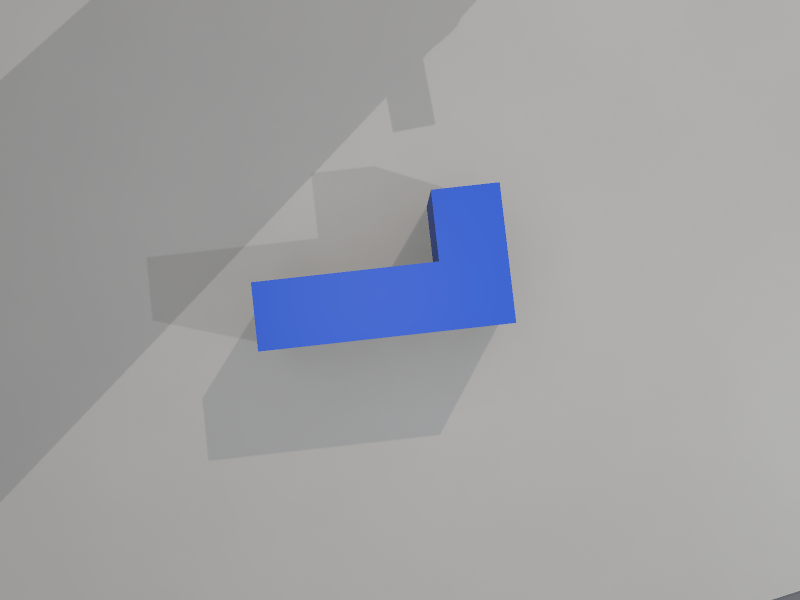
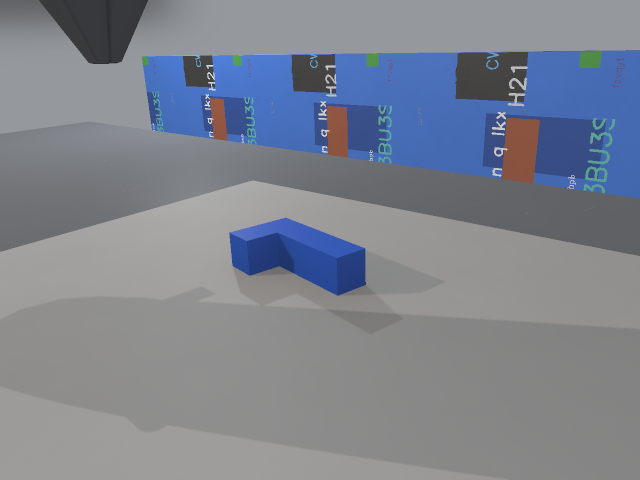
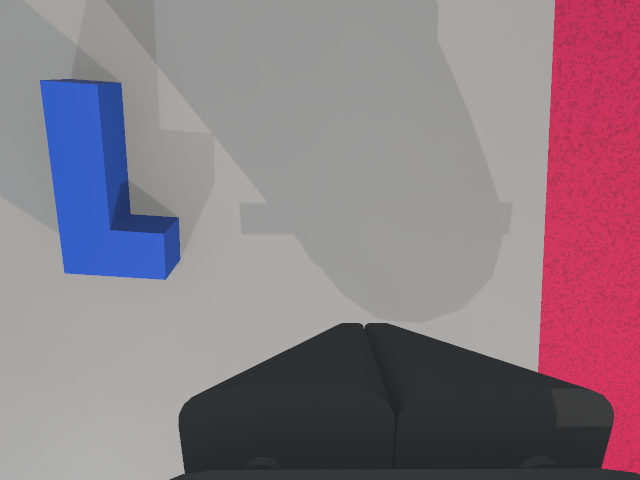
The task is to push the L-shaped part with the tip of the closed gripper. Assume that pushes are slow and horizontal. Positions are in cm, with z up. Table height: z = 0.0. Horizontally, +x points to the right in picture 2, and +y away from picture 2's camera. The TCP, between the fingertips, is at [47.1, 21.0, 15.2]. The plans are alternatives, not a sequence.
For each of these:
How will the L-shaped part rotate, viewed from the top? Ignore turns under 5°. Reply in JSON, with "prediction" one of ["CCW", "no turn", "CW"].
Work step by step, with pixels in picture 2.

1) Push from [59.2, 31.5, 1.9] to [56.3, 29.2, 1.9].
Center of mass: [297, 252]
Path: [341, 231] to [302, 243]
The line of the push goes through the center of mass.
That leaves almost no lever to turn it.
Answer: {"prediction": "no turn"}

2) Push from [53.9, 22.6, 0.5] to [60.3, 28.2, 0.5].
Center of mass: [297, 252]
Path: [262, 302] to [358, 264]
Looking along the push, its line passes 3.5 cm right of the center of mass.
Pushing on the right turns it counterclockwise.
Answer: {"prediction": "CCW"}

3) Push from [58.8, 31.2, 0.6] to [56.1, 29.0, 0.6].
Center of mass: [297, 252]
Path: [337, 248] to [300, 260]
The line of the push goes through the center of mass.
That leaves almost no lever to turn it.
Answer: {"prediction": "no turn"}

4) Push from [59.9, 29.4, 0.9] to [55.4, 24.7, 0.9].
Center of mass: [297, 252]
Path: [351, 253] to [287, 282]
Looking along the push, its line passes 2.6 cm left of the center of mass.
Pushing on the left turns it clockwise.
Answer: {"prediction": "CW"}

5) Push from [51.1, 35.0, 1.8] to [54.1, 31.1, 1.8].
Center of mass: [297, 252]
Path: [241, 222] to [274, 236]
The line of the push goes through the center of mass.
That leaves almost no lever to turn it.
Answer: {"prediction": "no turn"}

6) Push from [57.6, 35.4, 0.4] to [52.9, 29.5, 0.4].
Center of mass: [297, 252]
Path: [320, 233] to [258, 262]
Looking along the push, its line passes 2.6 cm right of the center of mass.
Pushing on the right turns it counterclockwise.
Answer: {"prediction": "CCW"}

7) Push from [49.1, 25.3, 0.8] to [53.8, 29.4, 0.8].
Center of mass: [297, 252]
Path: [194, 283] to [269, 258]
Looking along the push, its line passes 1.7 cm left of the center of mass.
Pushing on the left turns it clockwise.
Answer: {"prediction": "CW"}

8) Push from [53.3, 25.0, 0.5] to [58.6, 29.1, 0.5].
Center of mass: [297, 252]
Path: [257, 287] to [334, 260]
Looking along the push, its line passes 1.5 cm right of the center of mass.
Pushing on the right turns it counterclockwise.
Answer: {"prediction": "CCW"}
